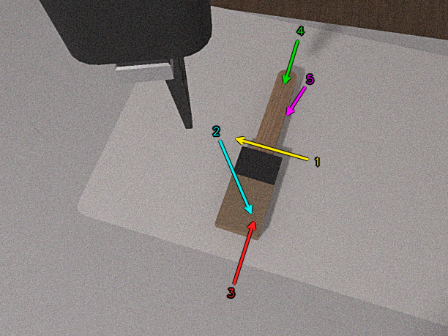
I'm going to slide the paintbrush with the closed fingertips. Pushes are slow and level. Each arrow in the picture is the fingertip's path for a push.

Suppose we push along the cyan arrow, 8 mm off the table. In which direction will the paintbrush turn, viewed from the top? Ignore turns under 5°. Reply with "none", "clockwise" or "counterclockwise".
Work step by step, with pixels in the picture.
The push goes from [220, 141] to [250, 212].
In the picture, it goes mostly down.
The center of mass is at [261, 156].
The push's line passes left of the center of mass.
Pushing down, left of the center of mass, turns it counterclockwise.
Answer: counterclockwise
